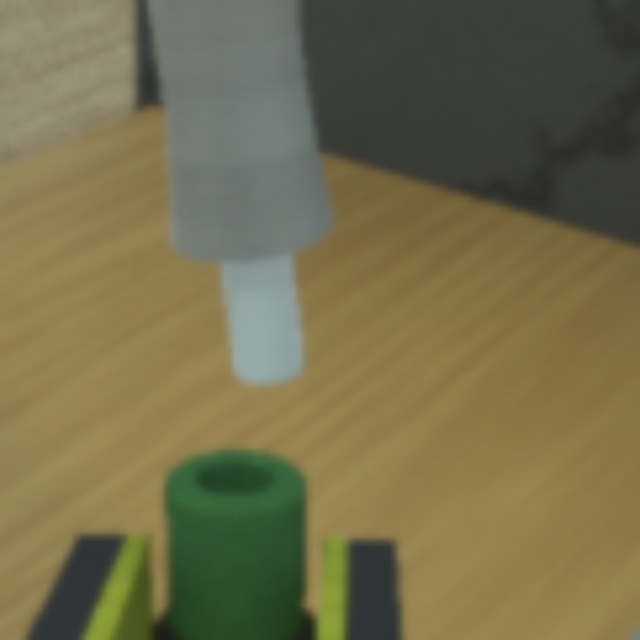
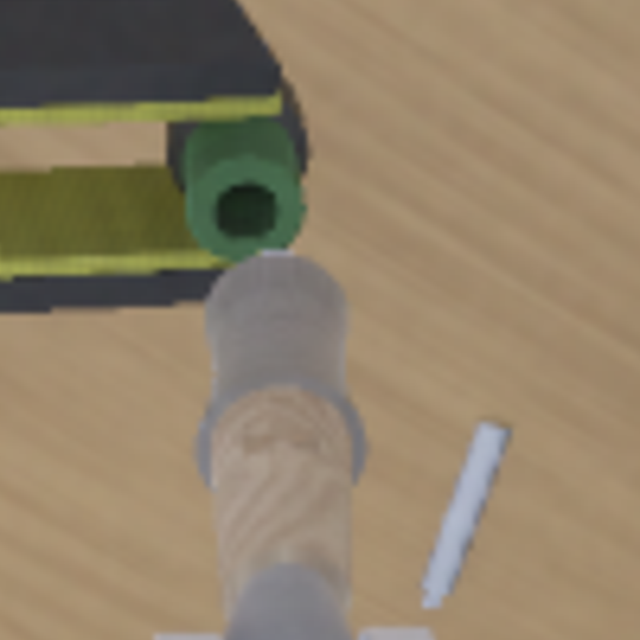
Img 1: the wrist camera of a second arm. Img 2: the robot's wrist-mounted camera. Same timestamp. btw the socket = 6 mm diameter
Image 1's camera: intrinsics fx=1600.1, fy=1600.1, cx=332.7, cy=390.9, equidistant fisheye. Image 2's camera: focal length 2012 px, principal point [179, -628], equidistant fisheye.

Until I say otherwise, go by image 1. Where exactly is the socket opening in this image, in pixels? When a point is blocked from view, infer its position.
[236, 477]
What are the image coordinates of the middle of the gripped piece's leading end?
[269, 369]
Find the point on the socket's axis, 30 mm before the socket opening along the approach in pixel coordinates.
[237, 88]
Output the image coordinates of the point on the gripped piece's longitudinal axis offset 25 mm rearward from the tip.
[228, 47]
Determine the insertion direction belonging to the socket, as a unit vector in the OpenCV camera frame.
[-0.02, 0.92, 0.38]
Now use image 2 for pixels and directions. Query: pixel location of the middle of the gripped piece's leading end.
[275, 274]
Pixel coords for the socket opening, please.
[246, 212]
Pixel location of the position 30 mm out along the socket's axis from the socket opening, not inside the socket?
[268, 372]
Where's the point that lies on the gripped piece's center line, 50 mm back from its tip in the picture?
[283, 526]
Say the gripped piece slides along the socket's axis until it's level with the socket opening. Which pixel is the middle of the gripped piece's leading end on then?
[269, 235]
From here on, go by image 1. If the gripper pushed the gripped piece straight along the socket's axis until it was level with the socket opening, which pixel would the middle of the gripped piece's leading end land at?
[269, 466]
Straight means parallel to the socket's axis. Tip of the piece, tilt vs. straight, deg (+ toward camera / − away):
-3°
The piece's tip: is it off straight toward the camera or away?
Away, by 3°.
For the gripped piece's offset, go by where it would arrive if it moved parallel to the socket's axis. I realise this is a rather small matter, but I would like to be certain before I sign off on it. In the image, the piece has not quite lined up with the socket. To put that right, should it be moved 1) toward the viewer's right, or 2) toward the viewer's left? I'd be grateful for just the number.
2
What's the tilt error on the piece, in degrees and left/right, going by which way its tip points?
7° right
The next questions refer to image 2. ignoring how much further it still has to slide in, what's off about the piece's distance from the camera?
it's too far
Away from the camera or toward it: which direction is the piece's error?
Away from the camera.
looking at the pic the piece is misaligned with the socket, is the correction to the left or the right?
to the left
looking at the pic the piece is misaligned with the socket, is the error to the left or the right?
to the right
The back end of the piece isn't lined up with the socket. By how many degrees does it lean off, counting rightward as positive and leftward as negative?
-2°
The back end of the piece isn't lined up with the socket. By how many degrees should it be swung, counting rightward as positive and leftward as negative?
+2°
